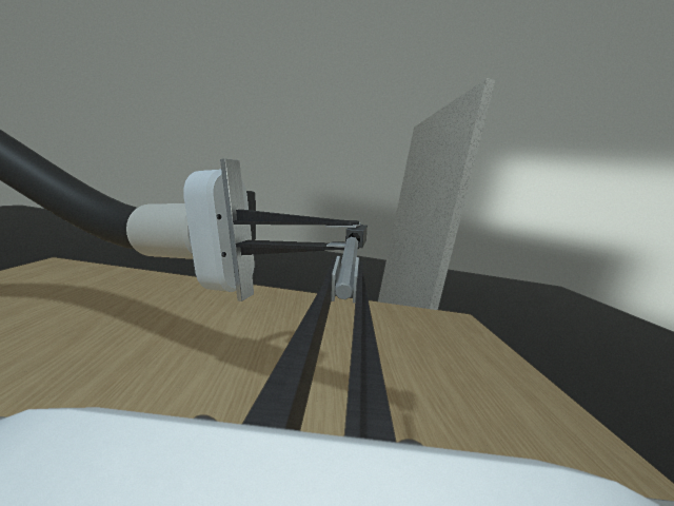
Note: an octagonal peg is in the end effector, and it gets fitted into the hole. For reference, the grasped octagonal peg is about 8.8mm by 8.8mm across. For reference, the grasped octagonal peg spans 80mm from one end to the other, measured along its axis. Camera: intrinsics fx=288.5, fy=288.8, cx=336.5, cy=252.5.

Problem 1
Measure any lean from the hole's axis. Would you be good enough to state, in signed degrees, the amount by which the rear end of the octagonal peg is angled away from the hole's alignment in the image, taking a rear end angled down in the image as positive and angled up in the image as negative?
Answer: +5°
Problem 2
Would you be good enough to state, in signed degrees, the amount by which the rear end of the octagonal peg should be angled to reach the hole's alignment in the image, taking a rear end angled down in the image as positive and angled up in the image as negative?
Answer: -5°
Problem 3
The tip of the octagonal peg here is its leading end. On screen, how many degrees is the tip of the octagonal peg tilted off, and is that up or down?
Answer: 5°, up
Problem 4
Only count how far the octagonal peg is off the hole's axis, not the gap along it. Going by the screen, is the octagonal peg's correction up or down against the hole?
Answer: The correction is up on the screen.
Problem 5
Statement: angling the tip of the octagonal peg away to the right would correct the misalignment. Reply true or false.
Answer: true
